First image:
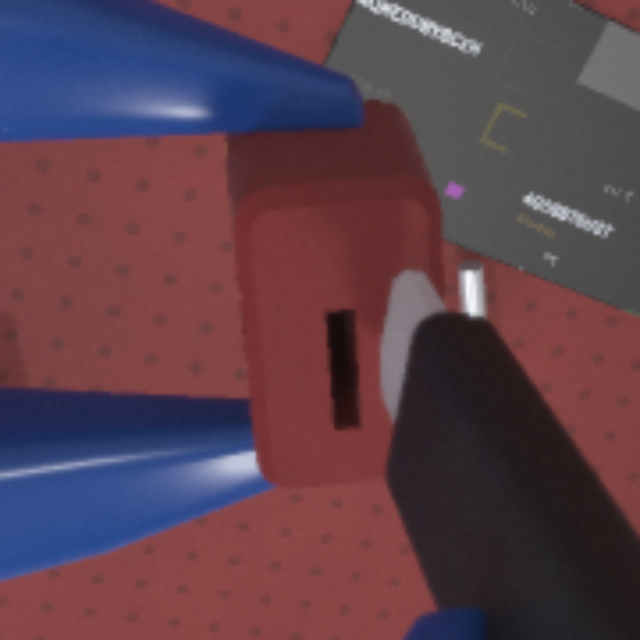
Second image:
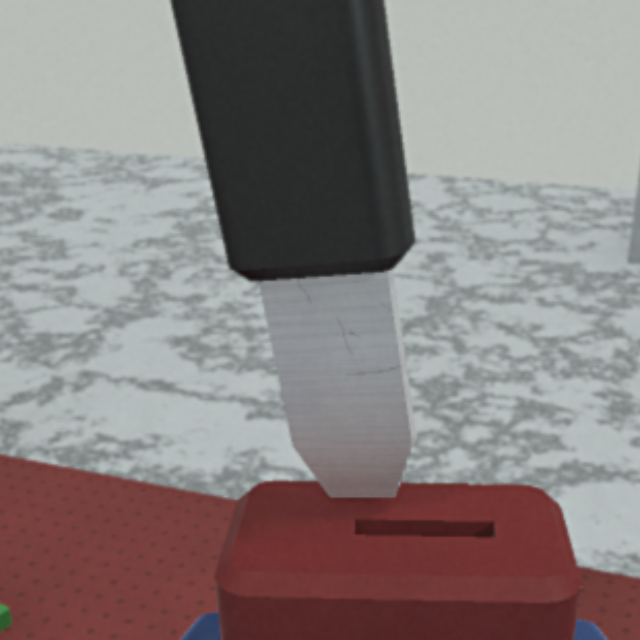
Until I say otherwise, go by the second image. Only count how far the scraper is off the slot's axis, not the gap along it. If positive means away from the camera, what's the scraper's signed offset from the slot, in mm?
+6.5 mm
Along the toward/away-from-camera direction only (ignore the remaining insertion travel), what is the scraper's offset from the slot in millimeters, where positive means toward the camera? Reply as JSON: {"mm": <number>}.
{"mm": -6.5}
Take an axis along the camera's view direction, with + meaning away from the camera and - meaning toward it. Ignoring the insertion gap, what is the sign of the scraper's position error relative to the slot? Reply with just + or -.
+
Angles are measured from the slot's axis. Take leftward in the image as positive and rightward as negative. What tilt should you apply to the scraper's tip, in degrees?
9°
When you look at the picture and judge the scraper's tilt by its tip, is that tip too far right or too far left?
The tip is too far right.
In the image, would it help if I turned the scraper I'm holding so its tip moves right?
No
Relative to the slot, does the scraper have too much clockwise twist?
Yes.
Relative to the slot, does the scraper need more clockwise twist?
No.
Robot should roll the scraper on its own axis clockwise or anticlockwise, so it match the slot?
anticlockwise
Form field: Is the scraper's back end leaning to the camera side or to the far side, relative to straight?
The back end leans 3° to the far side.
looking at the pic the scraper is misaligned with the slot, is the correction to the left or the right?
to the right
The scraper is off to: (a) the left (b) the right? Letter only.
a
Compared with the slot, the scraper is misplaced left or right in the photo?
Left
